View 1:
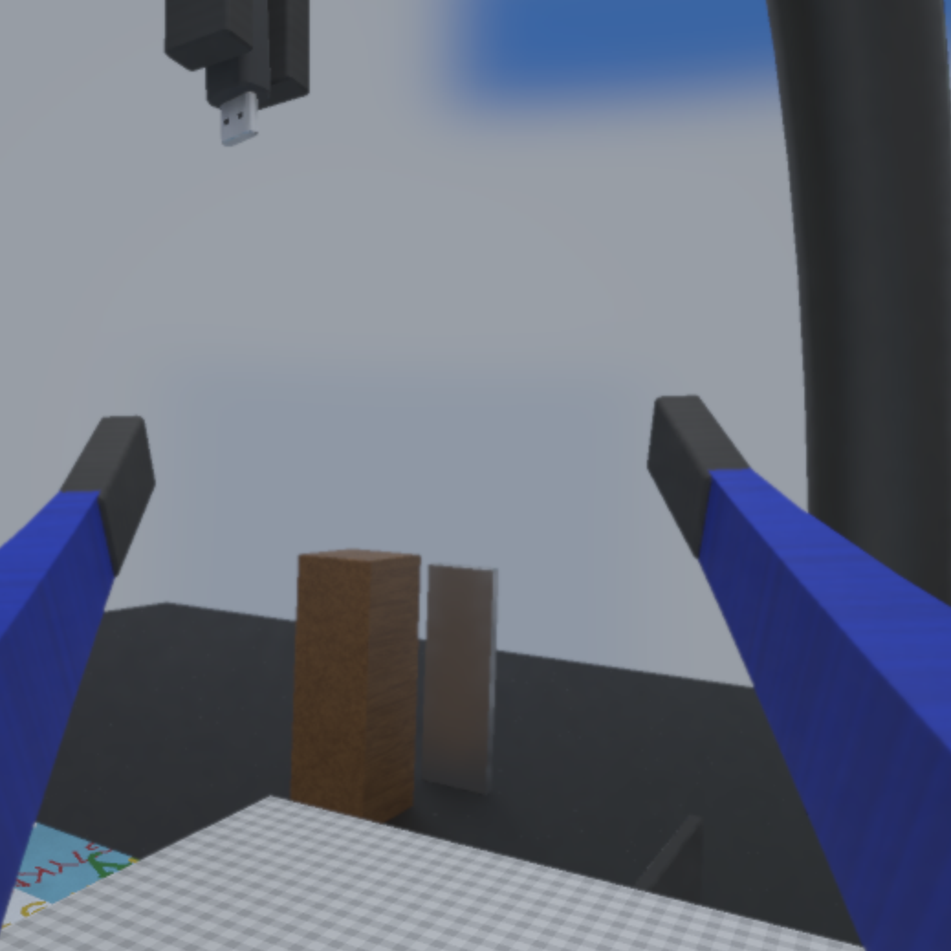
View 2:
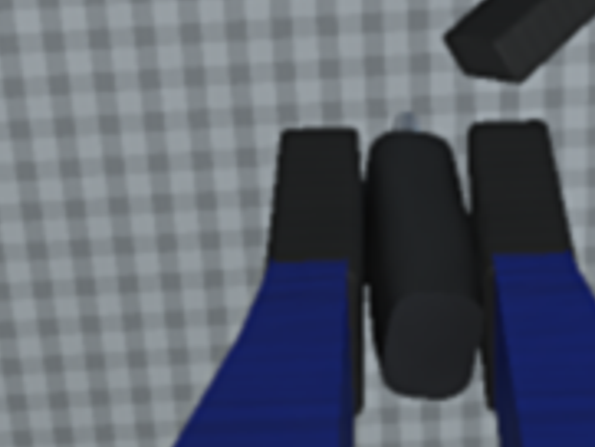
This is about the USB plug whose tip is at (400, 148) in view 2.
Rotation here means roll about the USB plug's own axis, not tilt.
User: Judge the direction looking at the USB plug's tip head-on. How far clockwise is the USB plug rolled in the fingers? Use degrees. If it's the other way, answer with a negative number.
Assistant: -11
